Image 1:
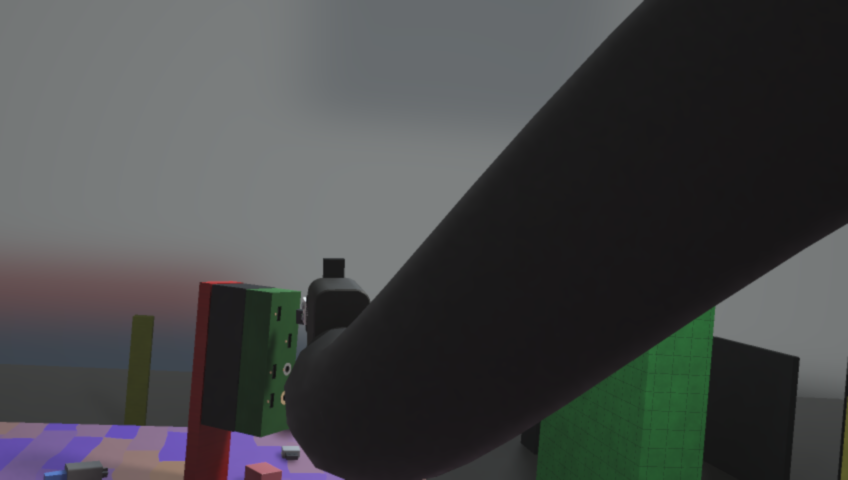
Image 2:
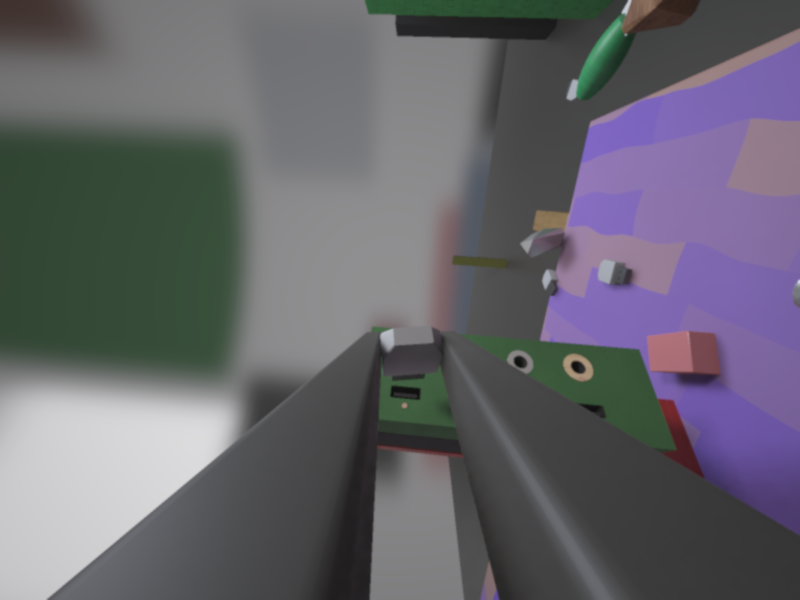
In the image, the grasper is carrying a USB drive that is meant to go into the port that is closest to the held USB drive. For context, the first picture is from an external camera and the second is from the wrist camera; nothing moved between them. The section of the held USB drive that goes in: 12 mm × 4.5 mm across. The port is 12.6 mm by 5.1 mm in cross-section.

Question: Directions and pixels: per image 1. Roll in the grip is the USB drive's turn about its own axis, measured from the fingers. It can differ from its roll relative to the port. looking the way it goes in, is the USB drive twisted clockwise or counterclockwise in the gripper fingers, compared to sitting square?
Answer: counterclockwise
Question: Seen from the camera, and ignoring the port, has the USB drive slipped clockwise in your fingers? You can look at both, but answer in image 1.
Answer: No
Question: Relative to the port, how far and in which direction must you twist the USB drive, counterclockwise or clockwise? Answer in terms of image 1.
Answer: Twist it 10.0° clockwise.
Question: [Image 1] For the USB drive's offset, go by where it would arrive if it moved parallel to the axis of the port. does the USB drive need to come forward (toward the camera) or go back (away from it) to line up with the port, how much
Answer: forward, 1.6 mm
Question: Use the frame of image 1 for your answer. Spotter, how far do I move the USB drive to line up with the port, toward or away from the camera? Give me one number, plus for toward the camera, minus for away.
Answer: +1.6 mm
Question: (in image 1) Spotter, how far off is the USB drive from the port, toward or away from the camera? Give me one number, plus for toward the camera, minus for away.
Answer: -1.6 mm
